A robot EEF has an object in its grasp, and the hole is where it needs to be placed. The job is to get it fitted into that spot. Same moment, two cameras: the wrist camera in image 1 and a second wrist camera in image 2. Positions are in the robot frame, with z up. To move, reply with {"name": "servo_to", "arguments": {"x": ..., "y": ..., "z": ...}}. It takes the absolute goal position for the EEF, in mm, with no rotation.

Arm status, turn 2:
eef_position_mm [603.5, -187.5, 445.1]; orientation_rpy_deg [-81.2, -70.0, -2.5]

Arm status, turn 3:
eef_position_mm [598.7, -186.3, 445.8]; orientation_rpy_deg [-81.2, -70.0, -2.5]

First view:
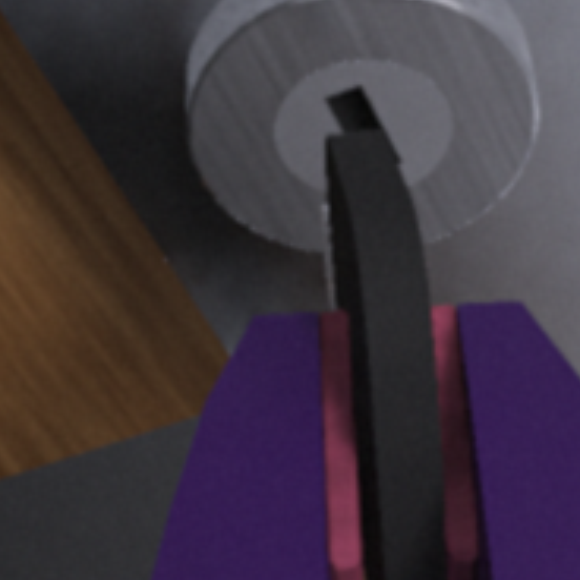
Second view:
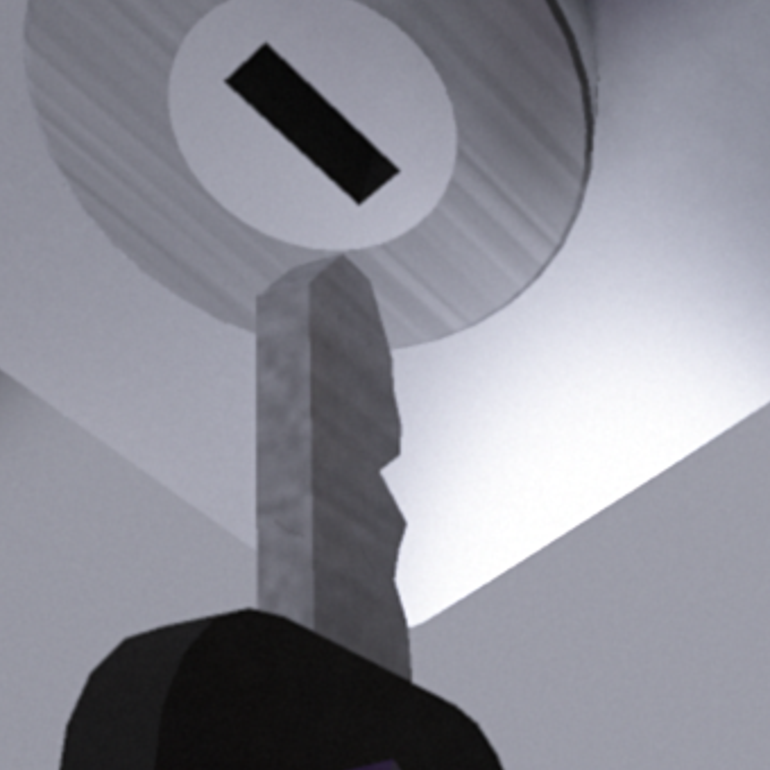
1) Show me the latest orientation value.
[-81.2, -70.0, -2.5]
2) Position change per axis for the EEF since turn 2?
[-4.8, 1.2, 0.7]
